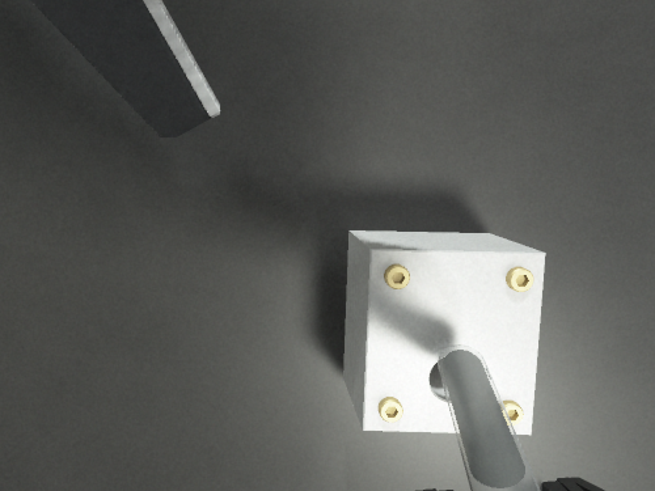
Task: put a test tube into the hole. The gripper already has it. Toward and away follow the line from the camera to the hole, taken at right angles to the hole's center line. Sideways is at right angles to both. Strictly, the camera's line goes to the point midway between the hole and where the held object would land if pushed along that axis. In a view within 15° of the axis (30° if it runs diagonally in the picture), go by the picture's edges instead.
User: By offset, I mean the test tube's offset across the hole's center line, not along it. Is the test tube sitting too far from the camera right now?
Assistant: No

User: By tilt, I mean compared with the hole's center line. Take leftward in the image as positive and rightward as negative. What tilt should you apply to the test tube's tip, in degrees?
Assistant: 17°

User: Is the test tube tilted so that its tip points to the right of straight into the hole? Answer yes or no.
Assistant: yes

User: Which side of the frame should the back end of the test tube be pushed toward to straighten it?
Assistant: Right
